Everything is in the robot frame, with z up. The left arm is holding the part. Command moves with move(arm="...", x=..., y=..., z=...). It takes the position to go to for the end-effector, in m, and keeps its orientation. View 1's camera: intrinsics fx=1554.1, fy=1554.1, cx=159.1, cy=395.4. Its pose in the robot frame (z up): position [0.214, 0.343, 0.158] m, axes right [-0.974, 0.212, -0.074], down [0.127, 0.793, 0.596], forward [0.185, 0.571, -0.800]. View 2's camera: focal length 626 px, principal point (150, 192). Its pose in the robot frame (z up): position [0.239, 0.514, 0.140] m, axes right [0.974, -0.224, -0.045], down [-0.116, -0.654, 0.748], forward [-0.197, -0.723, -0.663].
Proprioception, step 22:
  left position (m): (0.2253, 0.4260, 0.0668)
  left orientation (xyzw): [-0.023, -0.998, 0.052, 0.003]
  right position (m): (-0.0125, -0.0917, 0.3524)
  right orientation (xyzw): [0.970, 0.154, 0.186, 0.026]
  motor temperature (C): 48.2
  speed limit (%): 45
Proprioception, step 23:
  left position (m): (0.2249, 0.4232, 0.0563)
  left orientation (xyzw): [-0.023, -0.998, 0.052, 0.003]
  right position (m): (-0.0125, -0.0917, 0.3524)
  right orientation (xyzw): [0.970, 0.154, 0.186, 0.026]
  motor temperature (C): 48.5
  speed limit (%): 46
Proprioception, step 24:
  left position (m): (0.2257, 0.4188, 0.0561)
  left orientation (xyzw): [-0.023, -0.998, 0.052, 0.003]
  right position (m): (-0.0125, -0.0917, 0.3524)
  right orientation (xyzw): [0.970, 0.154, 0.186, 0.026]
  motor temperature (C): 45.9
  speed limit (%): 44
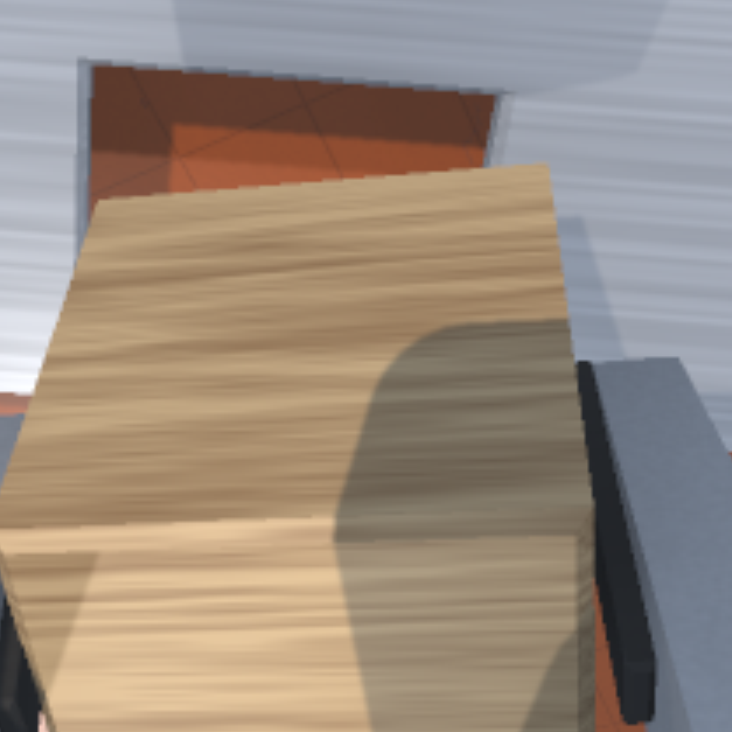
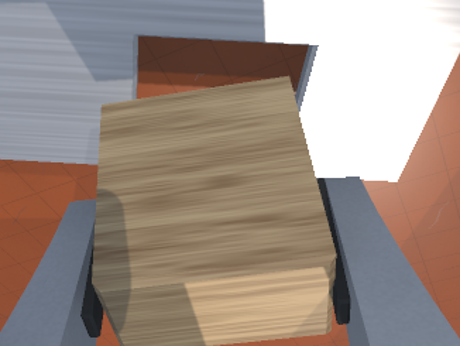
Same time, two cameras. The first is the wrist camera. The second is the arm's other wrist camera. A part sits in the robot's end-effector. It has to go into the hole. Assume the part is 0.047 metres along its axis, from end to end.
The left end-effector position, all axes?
(0.2257, 0.4188, 0.0561)
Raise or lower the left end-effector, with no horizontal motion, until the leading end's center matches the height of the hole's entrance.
move(arm="left", x=0.2257, y=0.4188, z=0.0402)
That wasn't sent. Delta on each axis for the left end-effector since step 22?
(0.0004, -0.0072, -0.0107)
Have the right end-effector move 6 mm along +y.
move(arm="right", x=-0.0125, y=-0.0857, z=0.3524)
